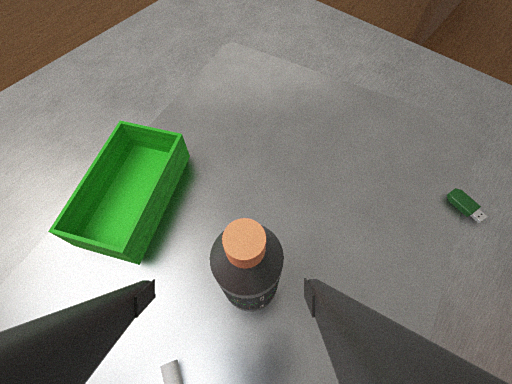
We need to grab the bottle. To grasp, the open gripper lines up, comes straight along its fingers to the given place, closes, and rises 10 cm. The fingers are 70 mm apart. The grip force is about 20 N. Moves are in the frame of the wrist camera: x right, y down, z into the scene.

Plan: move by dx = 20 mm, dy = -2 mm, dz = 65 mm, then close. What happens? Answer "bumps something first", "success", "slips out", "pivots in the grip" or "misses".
success

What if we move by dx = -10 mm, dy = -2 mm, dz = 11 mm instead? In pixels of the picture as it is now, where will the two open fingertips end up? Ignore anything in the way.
(144, 276) and (281, 275)

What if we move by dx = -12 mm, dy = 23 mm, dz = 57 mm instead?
(167, 294) and (272, 293)

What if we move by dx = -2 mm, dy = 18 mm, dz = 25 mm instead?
(167, 306) and (292, 306)

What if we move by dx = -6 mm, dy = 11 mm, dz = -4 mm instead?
(139, 314) and (292, 313)
